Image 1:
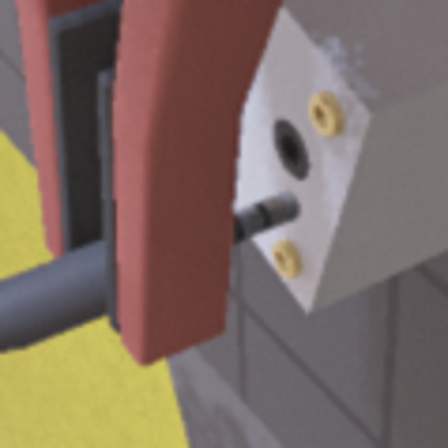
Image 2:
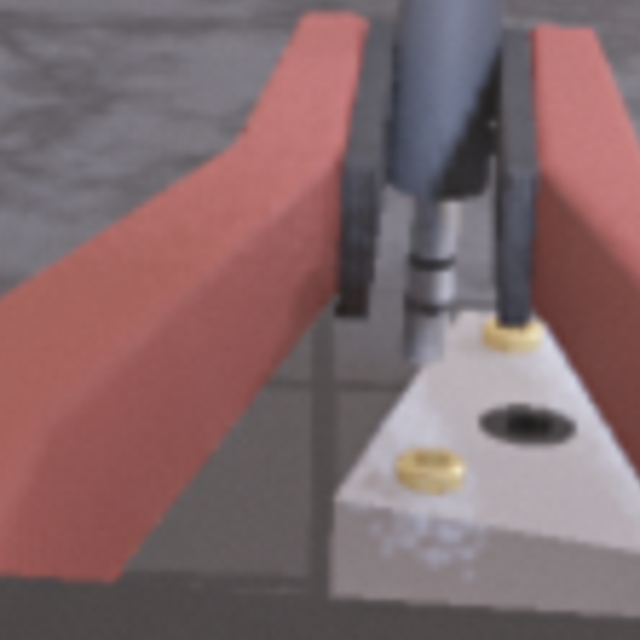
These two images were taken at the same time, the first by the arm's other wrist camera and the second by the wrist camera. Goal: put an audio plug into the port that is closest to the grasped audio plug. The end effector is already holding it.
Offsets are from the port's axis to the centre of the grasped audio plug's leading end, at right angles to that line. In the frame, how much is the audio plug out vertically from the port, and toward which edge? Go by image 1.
5.8 mm, toward the bottom edge
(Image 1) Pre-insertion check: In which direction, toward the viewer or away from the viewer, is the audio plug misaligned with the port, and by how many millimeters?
Toward the viewer, 5.8 mm
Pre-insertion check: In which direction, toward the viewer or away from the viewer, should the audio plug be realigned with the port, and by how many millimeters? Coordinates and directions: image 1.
Away from the viewer, 5.8 mm
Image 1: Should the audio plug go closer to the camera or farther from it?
Farther
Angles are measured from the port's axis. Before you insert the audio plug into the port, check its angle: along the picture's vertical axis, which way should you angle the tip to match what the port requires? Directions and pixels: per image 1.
Up
